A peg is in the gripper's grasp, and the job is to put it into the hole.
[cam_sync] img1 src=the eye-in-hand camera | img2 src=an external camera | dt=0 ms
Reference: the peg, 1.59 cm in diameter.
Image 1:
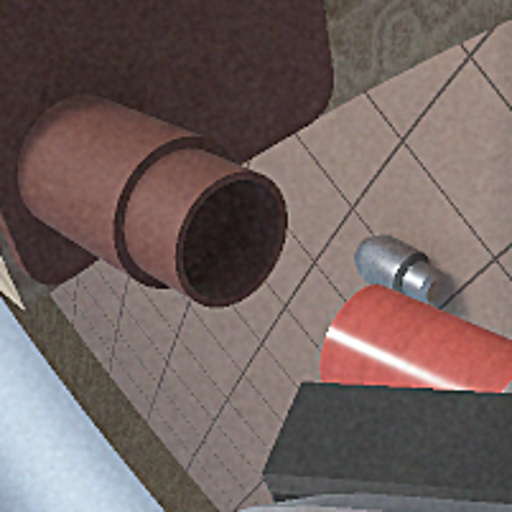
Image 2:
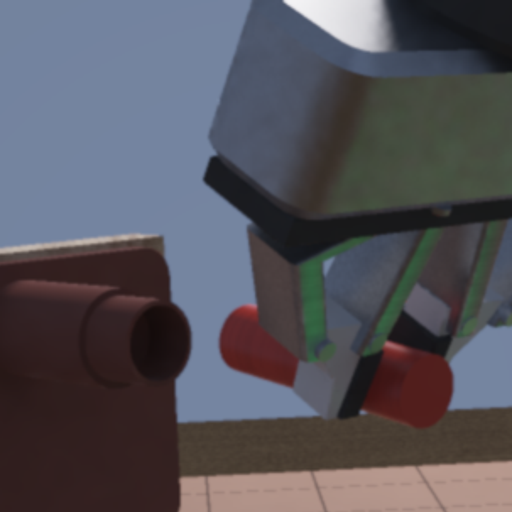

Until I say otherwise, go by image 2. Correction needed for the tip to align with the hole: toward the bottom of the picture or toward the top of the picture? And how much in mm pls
Down, 3.4 mm

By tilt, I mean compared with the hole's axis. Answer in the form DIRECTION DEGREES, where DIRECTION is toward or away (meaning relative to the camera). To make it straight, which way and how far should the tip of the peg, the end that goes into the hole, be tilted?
toward 3

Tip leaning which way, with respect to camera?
Away from the camera.

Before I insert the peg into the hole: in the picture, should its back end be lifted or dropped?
Lifted

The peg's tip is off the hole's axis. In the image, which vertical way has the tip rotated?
Up

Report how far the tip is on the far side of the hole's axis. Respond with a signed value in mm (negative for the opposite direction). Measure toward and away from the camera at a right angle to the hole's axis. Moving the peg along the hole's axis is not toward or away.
-2.8

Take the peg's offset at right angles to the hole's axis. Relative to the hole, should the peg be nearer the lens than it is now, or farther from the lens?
Farther

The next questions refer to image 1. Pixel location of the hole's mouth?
(233, 240)

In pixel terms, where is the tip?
(360, 342)

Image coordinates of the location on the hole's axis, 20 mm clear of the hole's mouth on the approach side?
(314, 281)

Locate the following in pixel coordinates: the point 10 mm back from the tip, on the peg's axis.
(419, 369)

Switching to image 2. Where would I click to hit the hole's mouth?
(159, 343)

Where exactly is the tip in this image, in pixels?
(245, 338)

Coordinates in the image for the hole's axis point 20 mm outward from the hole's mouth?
(214, 349)

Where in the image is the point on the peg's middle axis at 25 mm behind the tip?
(316, 359)

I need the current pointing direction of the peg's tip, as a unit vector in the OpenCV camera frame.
[-0.65, -0.21, 0.72]

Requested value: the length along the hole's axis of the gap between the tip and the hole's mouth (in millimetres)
33.2 mm

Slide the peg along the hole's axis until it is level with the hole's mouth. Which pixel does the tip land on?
(152, 328)

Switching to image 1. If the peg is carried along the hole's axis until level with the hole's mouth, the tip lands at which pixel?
(217, 265)
